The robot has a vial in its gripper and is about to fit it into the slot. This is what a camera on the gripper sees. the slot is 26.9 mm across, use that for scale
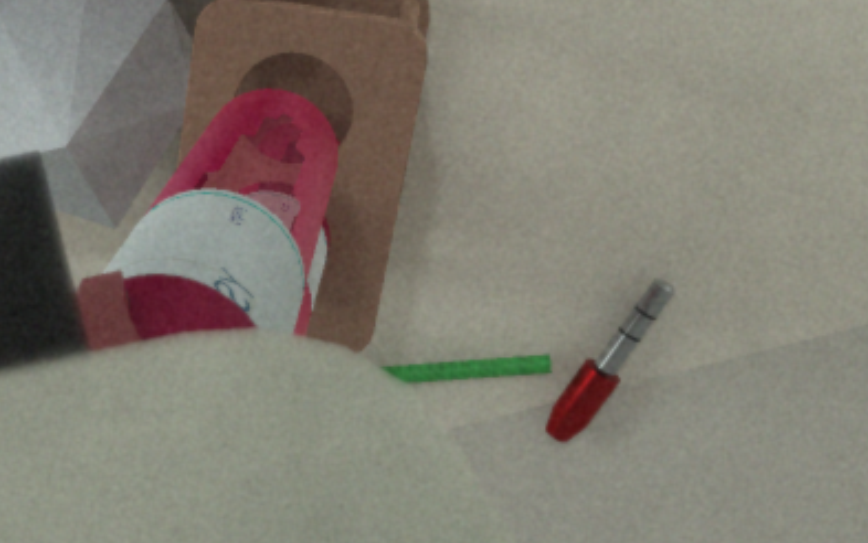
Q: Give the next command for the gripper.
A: It's lined up and straight, so guide it straight in.
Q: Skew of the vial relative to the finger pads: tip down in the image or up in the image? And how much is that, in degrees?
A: 0°
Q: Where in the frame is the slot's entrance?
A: (291, 112)
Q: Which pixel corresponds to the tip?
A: (270, 154)
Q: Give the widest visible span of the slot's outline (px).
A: 121 px
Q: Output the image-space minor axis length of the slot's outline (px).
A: 117 px
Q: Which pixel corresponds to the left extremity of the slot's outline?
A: (232, 109)
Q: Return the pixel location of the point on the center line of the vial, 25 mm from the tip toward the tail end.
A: (253, 190)
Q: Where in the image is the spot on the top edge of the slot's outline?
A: (294, 52)
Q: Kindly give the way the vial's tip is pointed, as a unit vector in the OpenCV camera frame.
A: [0.22, -0.34, 0.92]
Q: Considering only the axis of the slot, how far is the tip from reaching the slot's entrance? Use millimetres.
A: Unclear from nearly end-on: probably 30 to 59 mm. A side view would help.
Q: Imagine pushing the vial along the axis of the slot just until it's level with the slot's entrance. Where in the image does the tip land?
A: (291, 112)
